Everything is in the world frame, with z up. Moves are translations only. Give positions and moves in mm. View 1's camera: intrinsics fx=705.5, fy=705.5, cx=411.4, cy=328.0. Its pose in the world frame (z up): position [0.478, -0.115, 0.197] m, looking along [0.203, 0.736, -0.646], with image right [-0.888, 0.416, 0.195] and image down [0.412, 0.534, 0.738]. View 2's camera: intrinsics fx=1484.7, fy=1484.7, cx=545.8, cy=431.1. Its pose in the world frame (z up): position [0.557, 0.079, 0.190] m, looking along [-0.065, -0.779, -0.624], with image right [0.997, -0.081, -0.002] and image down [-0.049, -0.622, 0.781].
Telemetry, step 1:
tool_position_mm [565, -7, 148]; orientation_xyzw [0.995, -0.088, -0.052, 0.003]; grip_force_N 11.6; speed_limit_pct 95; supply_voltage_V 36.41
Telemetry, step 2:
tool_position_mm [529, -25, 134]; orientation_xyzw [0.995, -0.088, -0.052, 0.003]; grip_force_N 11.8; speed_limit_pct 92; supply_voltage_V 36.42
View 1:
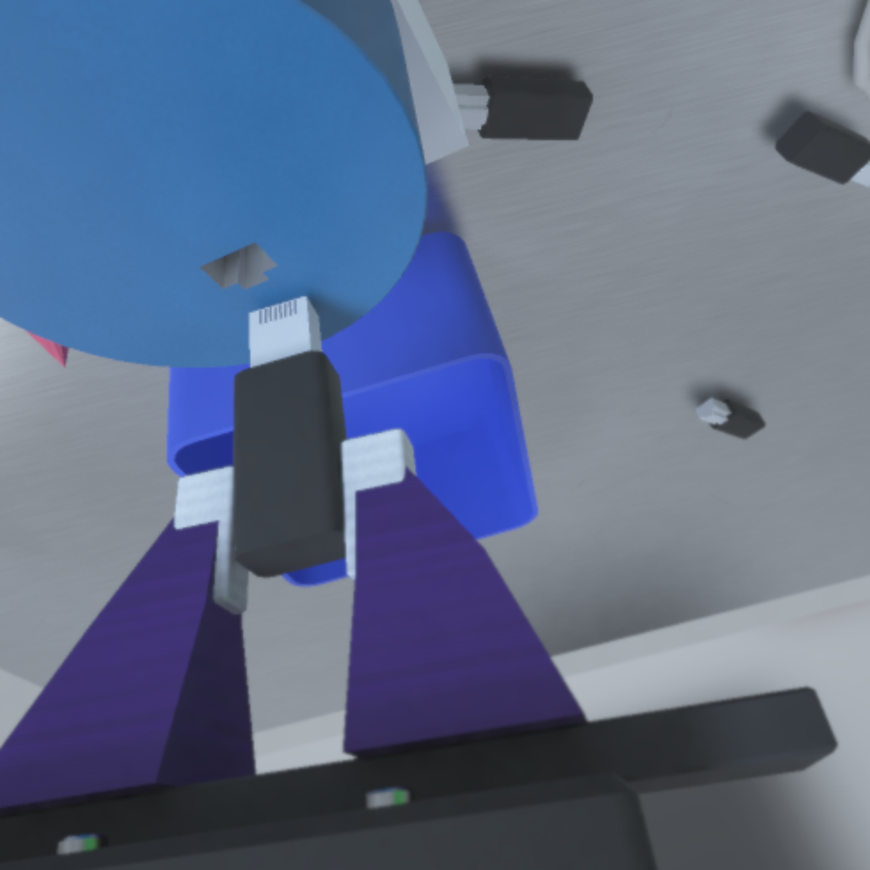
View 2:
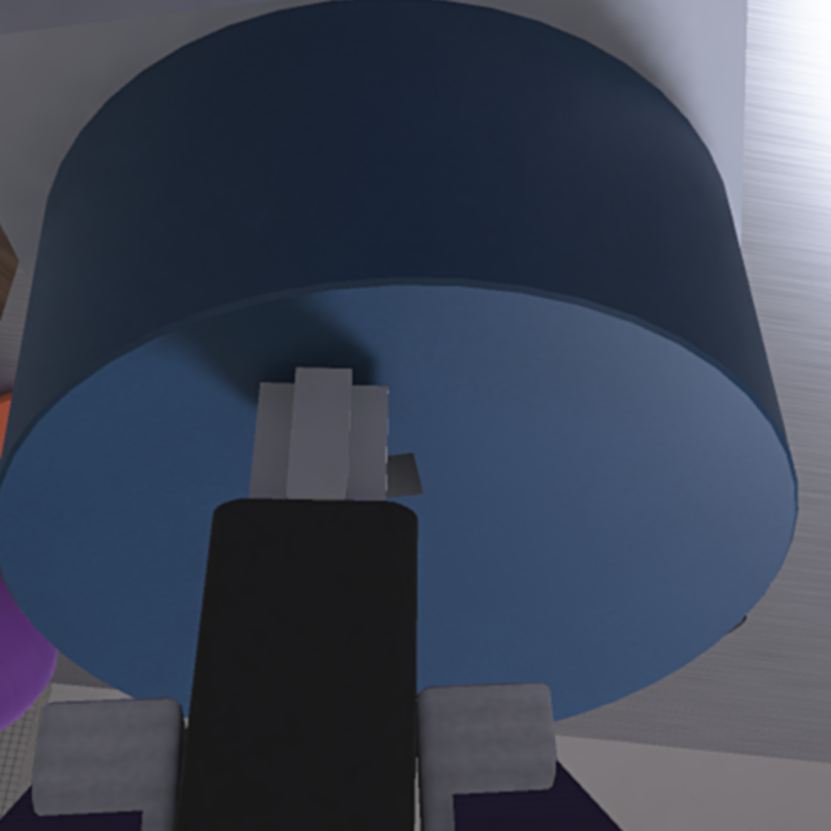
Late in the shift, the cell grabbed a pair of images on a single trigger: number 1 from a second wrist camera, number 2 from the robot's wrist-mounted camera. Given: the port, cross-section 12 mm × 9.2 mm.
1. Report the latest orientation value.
[0.995, -0.088, -0.052, 0.003]
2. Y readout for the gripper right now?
-25 mm
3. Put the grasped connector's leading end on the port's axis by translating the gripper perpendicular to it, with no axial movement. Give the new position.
[530, -39, 134]
